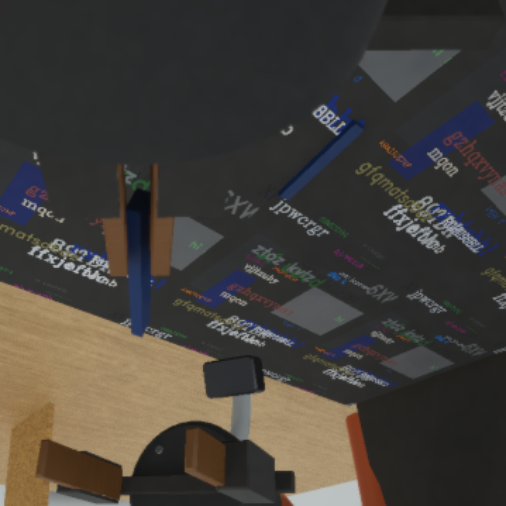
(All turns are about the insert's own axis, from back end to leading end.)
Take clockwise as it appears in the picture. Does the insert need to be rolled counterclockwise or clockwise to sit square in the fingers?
counterclockwise

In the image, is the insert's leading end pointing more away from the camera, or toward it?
away
